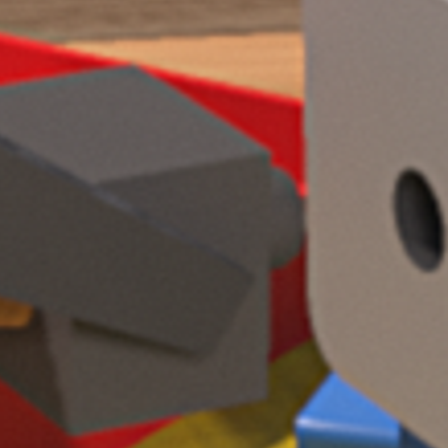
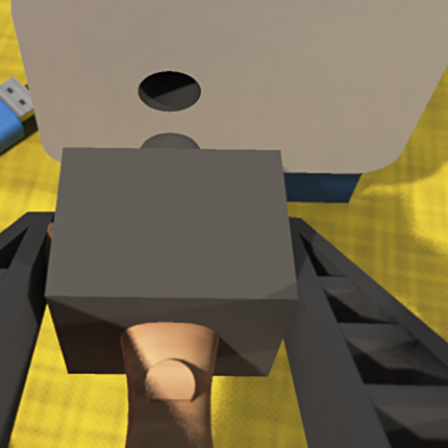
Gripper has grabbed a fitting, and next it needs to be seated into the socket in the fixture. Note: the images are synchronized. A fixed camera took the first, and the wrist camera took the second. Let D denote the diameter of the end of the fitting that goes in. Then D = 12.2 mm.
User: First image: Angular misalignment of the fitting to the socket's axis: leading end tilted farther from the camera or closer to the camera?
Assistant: Farther
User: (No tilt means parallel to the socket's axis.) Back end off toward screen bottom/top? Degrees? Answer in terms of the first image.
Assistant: Toward screen top, 2°
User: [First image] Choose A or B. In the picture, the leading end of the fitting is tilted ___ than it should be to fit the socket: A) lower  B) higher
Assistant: A
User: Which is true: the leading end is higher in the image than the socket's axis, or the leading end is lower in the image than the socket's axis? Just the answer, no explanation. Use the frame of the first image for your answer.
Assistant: Higher
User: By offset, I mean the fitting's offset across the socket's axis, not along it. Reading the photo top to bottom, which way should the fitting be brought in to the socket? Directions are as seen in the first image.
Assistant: Toward the bottom
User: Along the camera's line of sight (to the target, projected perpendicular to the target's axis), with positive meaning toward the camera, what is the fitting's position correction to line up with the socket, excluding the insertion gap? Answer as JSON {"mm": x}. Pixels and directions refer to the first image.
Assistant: {"mm": -2}
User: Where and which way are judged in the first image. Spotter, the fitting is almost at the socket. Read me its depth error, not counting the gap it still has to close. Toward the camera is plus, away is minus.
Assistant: +2 mm
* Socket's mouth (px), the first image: (419, 220)
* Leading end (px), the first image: (284, 213)
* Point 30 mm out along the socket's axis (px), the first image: (184, 272)
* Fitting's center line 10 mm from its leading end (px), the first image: (205, 227)
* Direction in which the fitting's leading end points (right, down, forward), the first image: [0.91, -0.18, 0.38]
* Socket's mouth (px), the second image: (169, 92)
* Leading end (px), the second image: (169, 151)
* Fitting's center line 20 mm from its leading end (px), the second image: (169, 251)
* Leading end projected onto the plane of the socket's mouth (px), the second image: (171, 76)
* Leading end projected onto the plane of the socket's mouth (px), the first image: (419, 183)
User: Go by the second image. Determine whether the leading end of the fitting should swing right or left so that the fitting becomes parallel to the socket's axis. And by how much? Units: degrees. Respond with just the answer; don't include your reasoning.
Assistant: 1° right
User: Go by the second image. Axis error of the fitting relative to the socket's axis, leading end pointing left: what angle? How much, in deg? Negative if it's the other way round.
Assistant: +1
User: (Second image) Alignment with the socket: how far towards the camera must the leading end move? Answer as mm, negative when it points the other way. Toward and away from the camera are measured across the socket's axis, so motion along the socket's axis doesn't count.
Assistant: -5
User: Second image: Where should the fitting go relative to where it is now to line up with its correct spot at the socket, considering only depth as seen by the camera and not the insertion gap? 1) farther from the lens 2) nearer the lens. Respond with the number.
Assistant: 1
